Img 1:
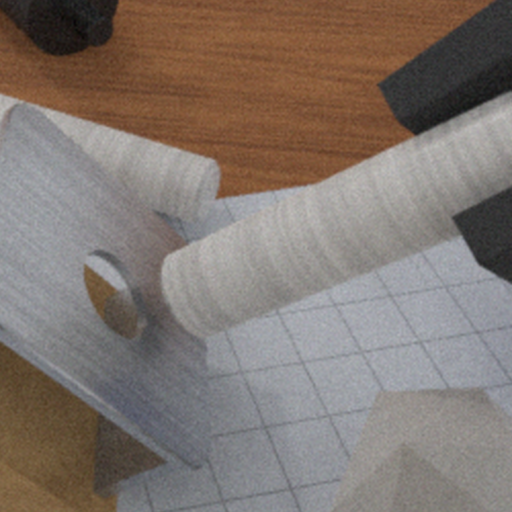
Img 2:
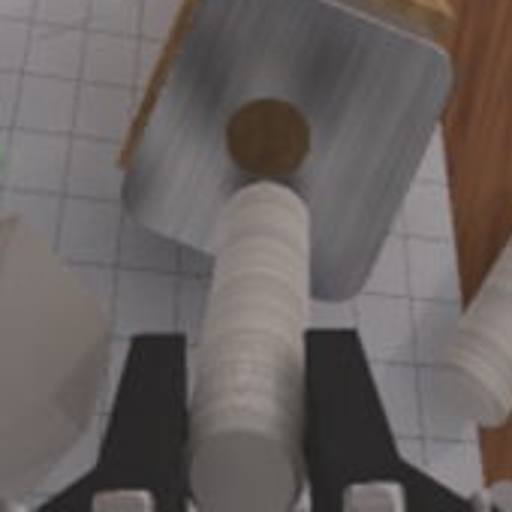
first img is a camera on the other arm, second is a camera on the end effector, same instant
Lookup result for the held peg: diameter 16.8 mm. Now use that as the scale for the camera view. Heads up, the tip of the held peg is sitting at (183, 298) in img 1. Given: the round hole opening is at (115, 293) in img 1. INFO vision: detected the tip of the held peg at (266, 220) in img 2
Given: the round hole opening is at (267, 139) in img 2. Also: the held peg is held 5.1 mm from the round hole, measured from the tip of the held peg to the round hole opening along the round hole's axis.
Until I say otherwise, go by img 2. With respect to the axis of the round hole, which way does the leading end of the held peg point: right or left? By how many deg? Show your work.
Leading end at (266, 220)
50 mm back along its center line: (250, 390)
If it were straight, that would be at (266, 390)
The difference has a component of 15.7 px left
At about 6.78 px/mm, that's 15.7 / 6.78 = 2.3 mm
Its rear end leans asin(2.3 / 50) = 3° that way, so its leading end points right
Answer: Right, 3°

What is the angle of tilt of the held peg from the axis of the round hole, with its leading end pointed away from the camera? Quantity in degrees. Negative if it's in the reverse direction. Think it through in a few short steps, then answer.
If it were straight, the held peg would be seen about 27° from end-on
It's seen about 28° from end-on
Its rear end leans 28 - 27 = 1° away from the camera, so its leading end points toward the camera
Answer: -1

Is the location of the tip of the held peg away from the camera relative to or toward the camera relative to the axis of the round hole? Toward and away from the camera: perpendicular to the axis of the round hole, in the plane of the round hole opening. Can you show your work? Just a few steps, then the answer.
Img 2: leading end at (266, 220), round hole at (267, 139)
Img 1: leading end at (183, 298), round hole at (115, 293)
Let g be the gap along the axis, d the offset away from img 2's camera, and s the offset to the right in img 2
s ≈ -0.1 mm
In img 2 it looks 15.0 mm out along the axis: 0.4 g + 0.92 d = 15.0
In img 1 it looks 10.8 mm out along the axis: 0.86 g + 0.46 d + 0.24 s = 10.8
Solving: g = 5.0 mm, d = 14.1 mm
Answer: Away
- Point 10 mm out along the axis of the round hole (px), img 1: (159, 270)
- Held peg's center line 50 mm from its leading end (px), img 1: (438, 185)
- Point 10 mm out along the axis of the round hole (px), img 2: (267, 161)
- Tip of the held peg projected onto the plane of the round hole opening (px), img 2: (266, 207)
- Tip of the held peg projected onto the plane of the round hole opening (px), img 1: (162, 308)
